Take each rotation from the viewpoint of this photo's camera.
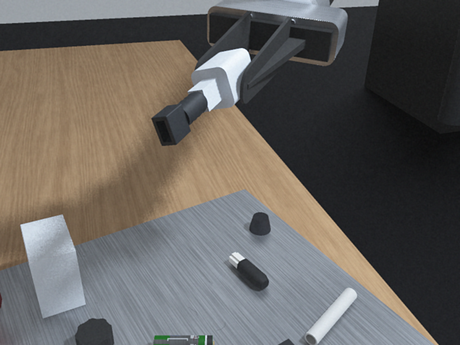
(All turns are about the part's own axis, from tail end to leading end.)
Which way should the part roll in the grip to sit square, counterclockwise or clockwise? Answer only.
Clockwise
